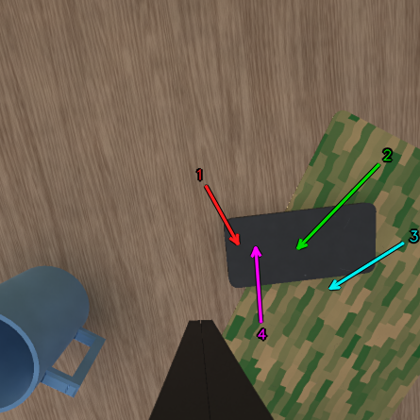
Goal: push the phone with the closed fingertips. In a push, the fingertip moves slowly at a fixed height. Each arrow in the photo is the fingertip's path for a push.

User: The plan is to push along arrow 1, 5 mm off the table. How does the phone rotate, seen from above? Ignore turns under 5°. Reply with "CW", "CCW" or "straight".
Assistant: CCW
